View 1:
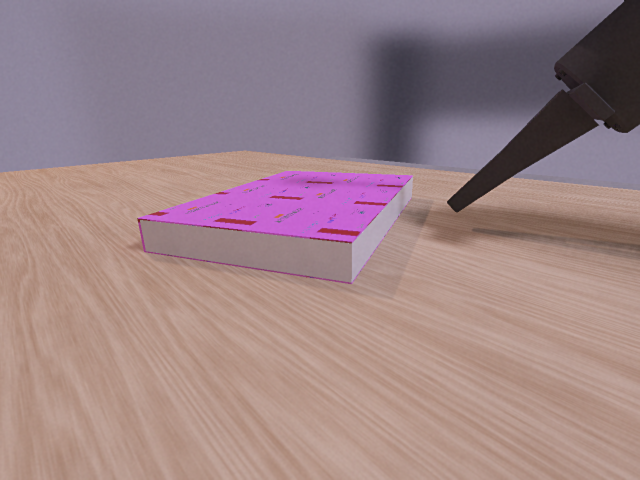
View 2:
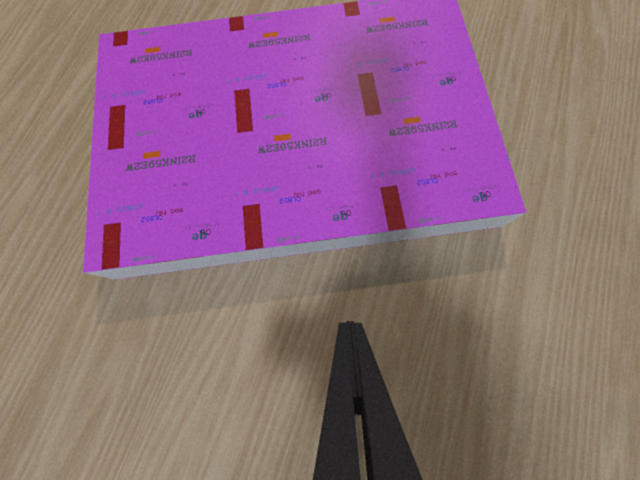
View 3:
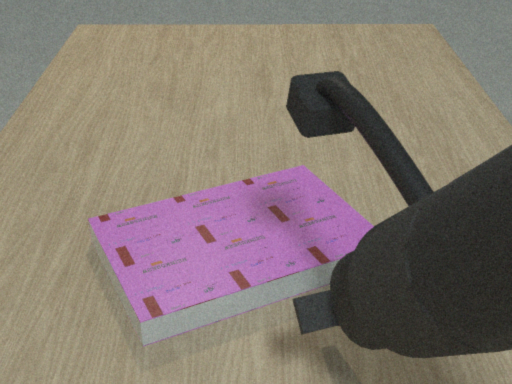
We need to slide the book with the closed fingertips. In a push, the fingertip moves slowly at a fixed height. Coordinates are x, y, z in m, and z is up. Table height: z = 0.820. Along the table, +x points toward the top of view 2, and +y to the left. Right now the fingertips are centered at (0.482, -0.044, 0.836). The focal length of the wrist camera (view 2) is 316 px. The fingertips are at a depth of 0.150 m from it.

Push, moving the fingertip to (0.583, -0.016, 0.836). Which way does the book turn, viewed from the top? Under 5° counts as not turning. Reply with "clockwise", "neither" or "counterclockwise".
neither

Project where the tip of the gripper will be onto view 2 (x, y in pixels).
(295, 143)

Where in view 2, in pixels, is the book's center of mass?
(292, 127)

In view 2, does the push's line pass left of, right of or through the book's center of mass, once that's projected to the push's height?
Through it

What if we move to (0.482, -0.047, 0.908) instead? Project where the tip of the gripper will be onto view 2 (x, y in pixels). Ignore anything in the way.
(380, 332)
